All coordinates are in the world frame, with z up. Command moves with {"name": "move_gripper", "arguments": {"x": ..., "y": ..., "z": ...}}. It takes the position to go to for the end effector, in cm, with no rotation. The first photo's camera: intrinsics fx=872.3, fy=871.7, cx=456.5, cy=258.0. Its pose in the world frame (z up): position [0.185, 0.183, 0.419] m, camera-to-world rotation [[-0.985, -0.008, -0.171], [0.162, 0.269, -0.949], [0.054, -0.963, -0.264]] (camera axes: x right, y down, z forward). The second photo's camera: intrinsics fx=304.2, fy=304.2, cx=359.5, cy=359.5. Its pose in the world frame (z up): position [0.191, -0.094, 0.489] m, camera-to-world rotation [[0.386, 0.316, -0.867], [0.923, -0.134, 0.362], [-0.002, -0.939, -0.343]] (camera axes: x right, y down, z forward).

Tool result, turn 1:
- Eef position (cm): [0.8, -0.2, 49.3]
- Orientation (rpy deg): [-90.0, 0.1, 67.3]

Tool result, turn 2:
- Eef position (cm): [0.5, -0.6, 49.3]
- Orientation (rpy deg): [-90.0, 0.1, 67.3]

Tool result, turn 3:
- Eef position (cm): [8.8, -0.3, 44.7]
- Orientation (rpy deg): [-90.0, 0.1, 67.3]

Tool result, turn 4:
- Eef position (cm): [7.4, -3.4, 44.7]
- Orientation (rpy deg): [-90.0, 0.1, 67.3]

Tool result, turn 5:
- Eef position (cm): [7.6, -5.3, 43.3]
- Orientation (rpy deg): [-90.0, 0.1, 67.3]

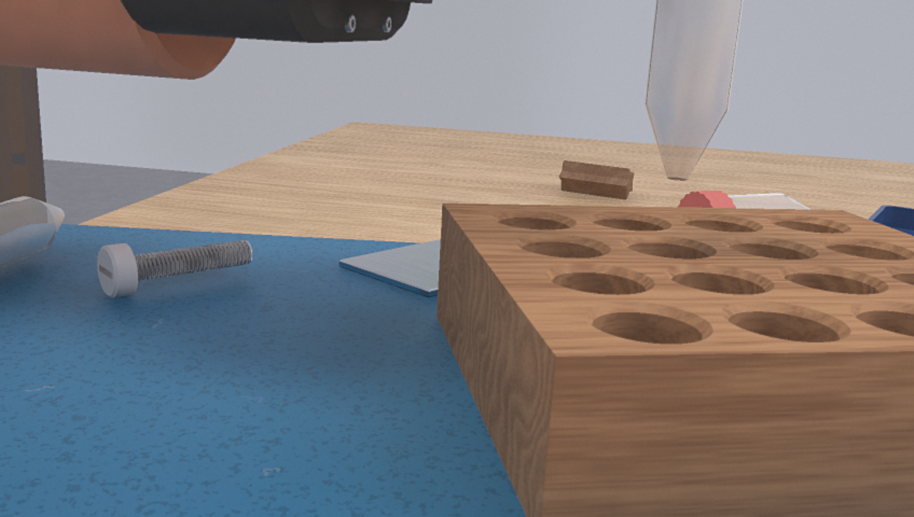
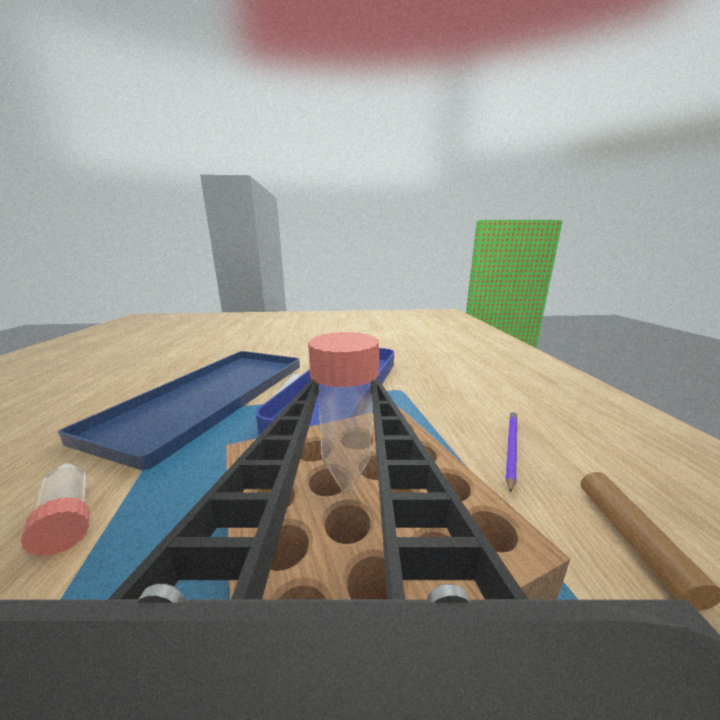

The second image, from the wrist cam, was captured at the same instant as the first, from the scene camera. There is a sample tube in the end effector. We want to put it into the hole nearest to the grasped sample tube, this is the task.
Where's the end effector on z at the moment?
43.3 cm

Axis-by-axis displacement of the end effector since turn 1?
[6.8, -5.1, -6.0]

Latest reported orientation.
[-90.0, 0.1, 67.3]
